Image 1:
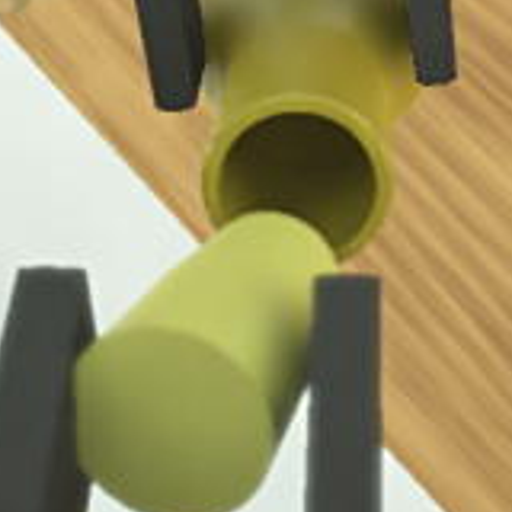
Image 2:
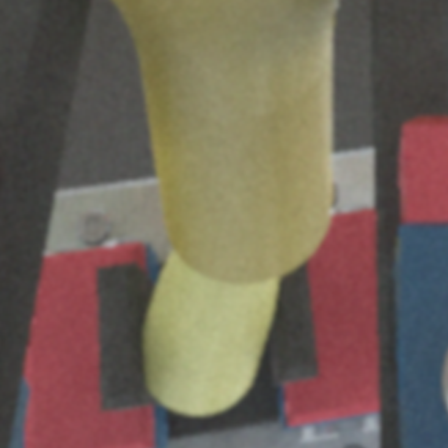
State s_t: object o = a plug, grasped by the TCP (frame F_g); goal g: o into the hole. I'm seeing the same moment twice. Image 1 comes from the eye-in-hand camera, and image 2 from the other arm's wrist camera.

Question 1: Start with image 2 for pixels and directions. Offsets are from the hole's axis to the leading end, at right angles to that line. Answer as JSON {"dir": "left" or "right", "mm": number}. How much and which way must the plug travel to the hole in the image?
{"dir": "right", "mm": 1.5}

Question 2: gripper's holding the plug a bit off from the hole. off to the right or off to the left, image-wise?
to the left

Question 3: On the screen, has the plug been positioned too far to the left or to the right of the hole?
It has been positioned too far to the left.

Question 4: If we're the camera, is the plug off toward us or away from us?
away from us

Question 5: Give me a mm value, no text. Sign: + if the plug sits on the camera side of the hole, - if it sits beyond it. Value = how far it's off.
-3.5

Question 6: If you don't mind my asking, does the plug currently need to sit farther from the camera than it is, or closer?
closer

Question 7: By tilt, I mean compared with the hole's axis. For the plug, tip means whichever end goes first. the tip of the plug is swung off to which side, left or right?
right

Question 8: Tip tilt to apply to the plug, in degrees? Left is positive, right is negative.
+13°

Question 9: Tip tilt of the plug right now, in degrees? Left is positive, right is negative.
-13°
